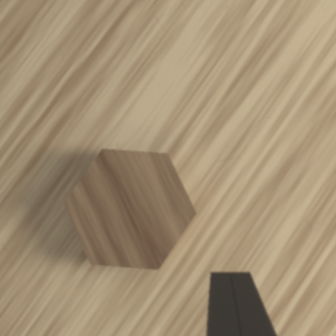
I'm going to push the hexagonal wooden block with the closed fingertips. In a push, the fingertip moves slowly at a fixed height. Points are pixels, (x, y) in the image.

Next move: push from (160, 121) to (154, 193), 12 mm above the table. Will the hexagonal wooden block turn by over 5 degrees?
Yes
